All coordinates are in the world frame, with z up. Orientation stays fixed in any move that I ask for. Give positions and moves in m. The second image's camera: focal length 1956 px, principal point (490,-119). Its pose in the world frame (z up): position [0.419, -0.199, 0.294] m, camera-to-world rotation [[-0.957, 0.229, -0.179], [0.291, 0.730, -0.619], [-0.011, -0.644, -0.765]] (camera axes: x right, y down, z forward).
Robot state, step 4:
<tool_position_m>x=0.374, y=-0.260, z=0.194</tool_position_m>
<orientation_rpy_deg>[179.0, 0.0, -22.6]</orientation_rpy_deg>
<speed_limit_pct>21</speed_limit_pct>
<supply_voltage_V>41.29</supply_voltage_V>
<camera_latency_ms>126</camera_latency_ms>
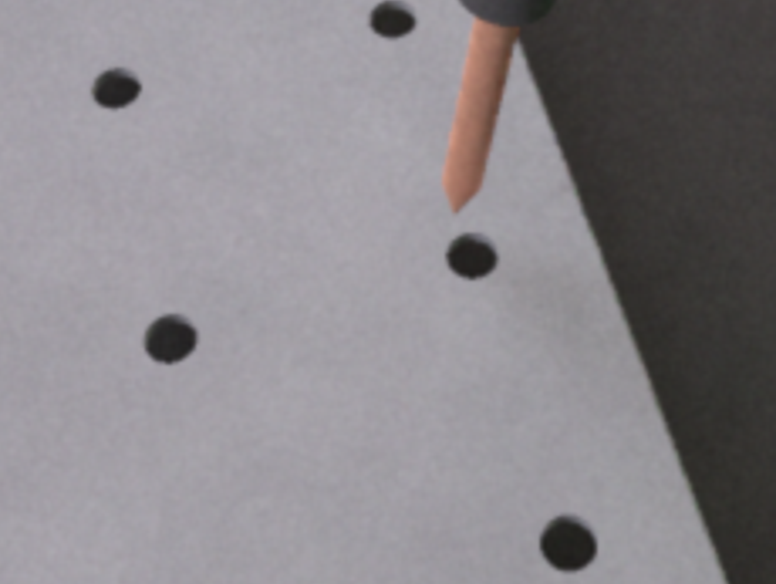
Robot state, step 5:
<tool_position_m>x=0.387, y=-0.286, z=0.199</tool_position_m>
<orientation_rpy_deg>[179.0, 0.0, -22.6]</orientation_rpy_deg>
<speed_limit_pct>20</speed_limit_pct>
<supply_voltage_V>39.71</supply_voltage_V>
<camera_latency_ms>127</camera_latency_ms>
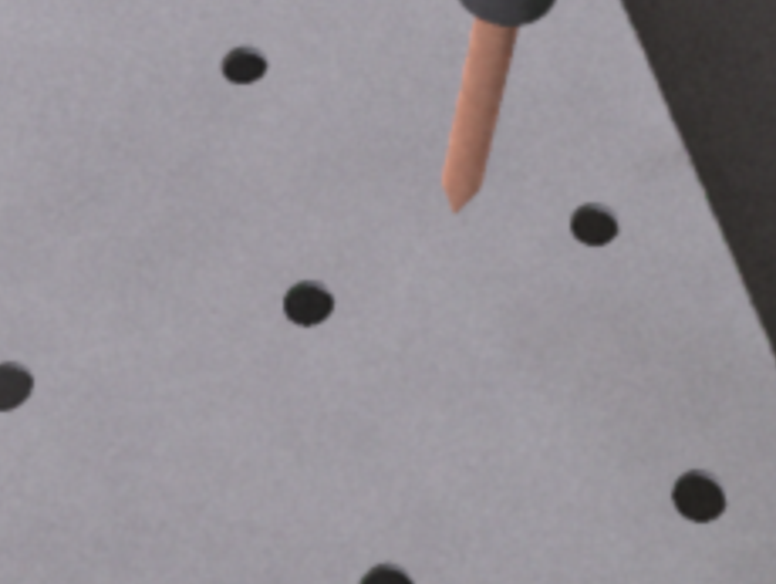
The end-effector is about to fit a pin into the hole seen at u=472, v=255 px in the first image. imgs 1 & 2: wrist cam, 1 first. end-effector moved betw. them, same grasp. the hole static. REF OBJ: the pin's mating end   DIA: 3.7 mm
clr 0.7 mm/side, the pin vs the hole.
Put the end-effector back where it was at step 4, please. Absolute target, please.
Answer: x=0.374, y=-0.260, z=0.194
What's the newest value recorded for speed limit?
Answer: 20%
